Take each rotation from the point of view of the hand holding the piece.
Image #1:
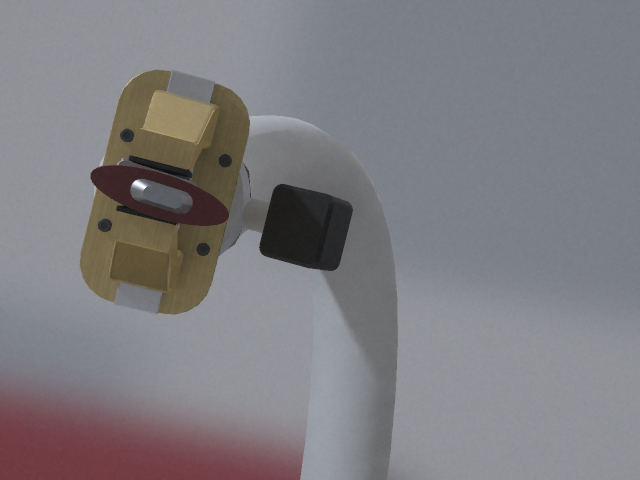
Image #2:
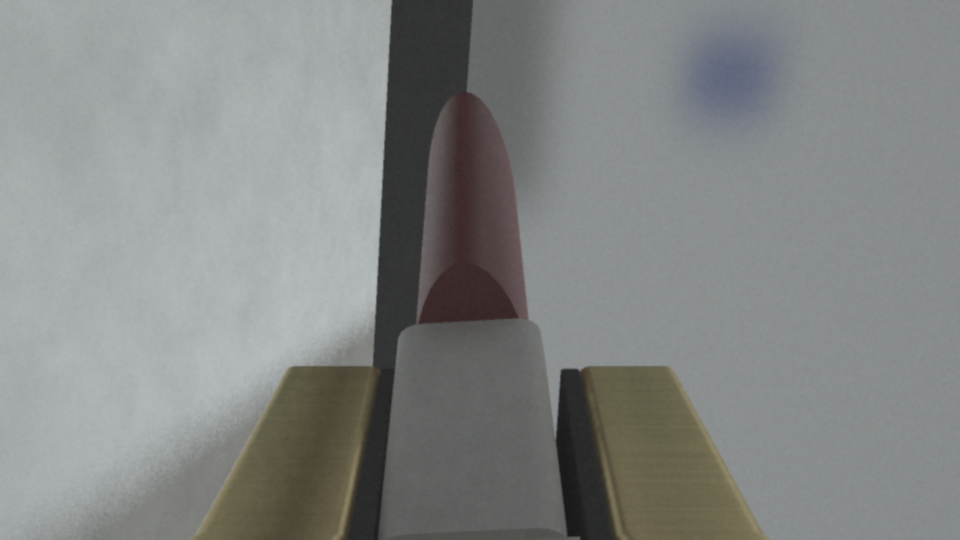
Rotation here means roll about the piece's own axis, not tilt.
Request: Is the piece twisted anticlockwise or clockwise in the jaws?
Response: anticlockwise
